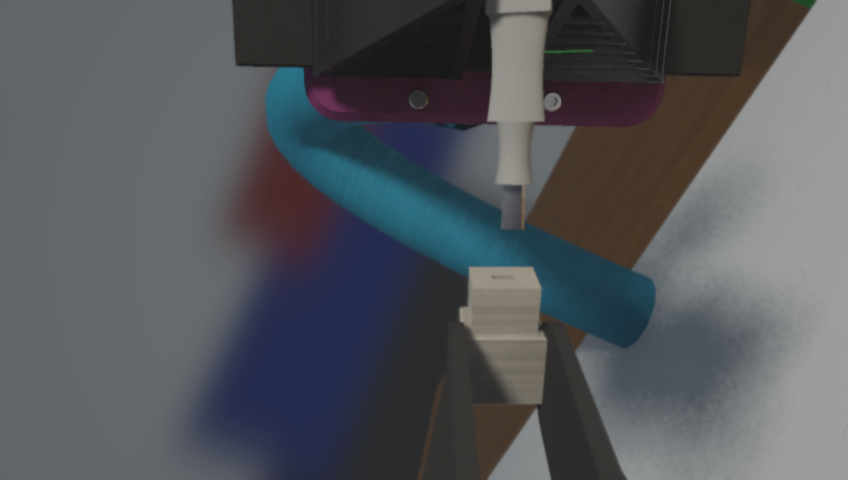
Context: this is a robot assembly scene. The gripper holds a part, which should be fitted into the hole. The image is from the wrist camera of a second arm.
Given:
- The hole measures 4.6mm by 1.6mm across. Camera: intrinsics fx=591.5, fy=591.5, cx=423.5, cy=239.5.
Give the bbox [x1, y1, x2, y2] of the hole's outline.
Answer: [491, 275, 516, 279]
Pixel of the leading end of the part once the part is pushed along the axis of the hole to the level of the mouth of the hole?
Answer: [509, 275]
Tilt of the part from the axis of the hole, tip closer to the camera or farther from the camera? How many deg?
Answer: 10° closer
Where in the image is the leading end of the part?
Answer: [512, 229]
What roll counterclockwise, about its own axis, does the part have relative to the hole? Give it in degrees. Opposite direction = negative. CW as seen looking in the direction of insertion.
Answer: -15
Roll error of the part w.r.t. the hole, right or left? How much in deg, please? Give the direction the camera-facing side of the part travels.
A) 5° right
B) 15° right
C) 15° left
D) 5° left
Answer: C
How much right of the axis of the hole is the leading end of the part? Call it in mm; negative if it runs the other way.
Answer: 1.1
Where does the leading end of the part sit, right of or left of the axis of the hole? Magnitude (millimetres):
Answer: 1.1 mm right
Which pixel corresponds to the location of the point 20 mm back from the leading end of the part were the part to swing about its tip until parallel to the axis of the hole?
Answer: [519, 116]
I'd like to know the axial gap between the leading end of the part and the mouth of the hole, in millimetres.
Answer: 9.1
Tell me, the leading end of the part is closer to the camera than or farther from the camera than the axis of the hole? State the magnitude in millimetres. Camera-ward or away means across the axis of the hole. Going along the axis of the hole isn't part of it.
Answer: 1.0 mm farther
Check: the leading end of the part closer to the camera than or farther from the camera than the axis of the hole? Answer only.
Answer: Farther
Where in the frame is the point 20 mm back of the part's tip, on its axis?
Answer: [515, 115]
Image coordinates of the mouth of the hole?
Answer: [503, 277]
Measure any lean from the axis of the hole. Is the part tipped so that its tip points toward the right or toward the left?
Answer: Its tip points toward the right.
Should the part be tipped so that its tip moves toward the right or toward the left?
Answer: Its tip should move toward the left.
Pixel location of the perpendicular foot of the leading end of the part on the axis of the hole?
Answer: [506, 230]
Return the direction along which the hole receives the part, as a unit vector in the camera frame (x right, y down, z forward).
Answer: [0.00, 0.93, 0.37]
